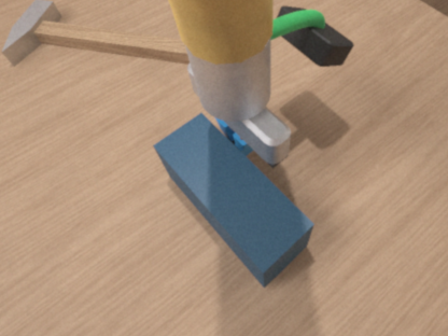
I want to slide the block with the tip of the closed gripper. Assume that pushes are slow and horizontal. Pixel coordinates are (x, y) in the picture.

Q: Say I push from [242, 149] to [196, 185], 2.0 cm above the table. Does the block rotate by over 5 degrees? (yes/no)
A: yes
